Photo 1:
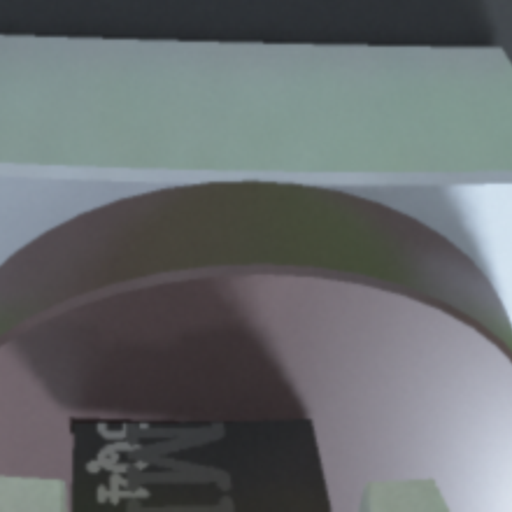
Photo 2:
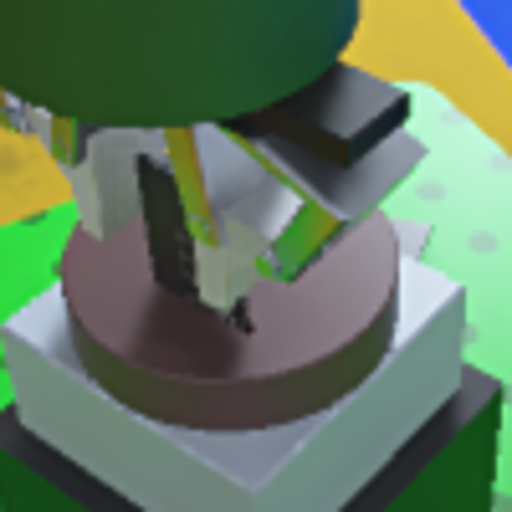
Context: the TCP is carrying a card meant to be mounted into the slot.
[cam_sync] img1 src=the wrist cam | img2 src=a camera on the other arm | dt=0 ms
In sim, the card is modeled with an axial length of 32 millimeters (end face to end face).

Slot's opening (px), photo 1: [189, 429]
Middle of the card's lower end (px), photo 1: [193, 428]
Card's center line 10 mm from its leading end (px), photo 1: [200, 503]
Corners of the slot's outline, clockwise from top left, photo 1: [68, 416], [310, 420], [307, 437], [69, 434]
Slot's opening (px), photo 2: [206, 304]
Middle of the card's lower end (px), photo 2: [201, 303]
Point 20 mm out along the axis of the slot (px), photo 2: [199, 228]
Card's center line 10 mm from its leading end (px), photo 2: [195, 265]
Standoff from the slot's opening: 0.7 mm
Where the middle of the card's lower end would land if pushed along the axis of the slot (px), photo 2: [201, 306]
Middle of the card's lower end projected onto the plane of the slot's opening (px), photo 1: [193, 423]
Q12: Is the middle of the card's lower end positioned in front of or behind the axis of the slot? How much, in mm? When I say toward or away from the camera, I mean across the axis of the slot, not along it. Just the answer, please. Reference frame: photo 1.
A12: 1.0 mm in front
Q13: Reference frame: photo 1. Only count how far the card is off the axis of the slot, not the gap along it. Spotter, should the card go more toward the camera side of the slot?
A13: No
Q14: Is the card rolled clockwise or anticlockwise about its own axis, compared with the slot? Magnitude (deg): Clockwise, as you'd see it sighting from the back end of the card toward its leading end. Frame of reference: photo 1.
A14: 0 degrees
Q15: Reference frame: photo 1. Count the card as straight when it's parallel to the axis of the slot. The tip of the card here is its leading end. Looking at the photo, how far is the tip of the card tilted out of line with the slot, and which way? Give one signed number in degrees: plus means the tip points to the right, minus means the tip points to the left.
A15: -3°
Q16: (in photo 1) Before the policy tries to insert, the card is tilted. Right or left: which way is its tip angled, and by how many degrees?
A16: Left, 3 degrees
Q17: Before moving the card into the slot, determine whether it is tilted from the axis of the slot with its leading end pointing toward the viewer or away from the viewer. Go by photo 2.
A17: Toward
